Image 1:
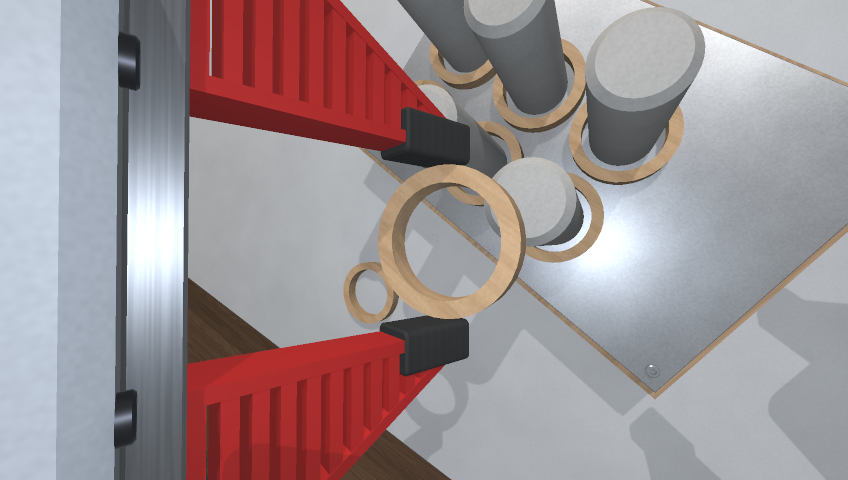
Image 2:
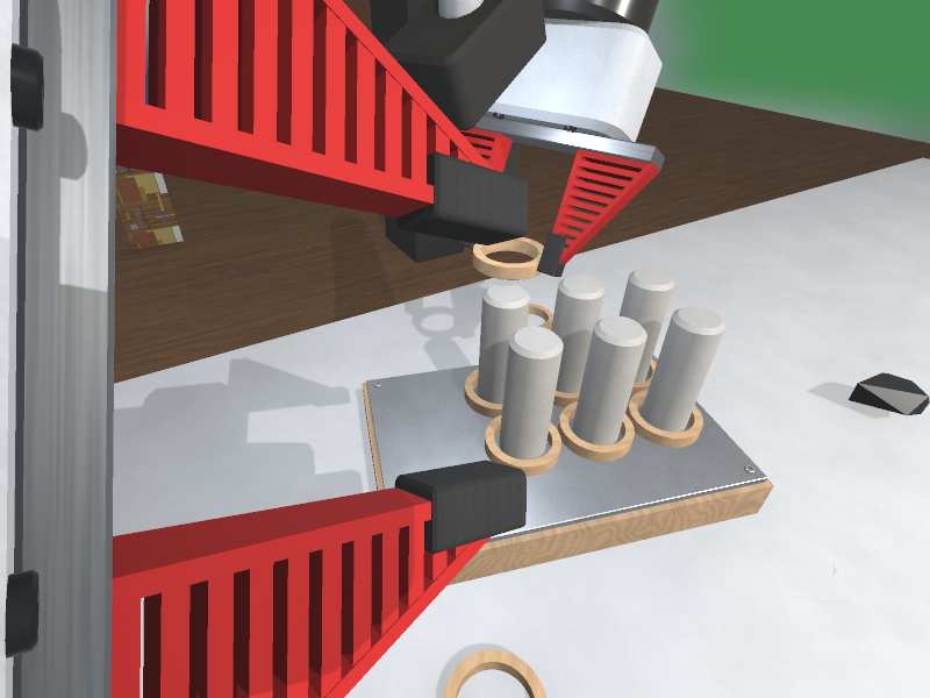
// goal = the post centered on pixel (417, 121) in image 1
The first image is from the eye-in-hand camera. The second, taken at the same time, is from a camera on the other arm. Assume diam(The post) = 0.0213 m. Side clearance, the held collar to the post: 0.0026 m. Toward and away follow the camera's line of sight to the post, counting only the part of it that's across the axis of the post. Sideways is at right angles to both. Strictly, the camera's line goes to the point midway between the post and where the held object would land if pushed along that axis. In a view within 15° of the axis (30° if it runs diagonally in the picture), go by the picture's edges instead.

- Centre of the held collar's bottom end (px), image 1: (452, 241)
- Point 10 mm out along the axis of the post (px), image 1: (398, 108)
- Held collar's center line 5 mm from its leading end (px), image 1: (444, 241)
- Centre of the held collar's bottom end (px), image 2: (509, 263)
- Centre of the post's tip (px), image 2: (582, 284)
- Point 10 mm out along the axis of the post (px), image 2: (585, 264)
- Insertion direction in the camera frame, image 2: [-0.02, 0.81, 0.59]
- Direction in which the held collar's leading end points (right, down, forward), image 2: [-0.02, 0.81, 0.59]
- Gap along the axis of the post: 0.52 cm
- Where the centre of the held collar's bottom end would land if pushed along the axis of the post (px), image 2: (508, 272)
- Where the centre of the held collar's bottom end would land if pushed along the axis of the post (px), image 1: (460, 241)
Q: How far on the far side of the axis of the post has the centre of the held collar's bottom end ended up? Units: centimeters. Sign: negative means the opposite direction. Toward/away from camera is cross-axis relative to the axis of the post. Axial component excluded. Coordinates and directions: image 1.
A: -2.45
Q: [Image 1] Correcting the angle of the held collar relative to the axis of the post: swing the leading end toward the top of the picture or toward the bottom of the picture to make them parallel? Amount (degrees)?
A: 0.0 deg
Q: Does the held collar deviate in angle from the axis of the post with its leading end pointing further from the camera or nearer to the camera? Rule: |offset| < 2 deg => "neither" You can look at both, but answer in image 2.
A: neither
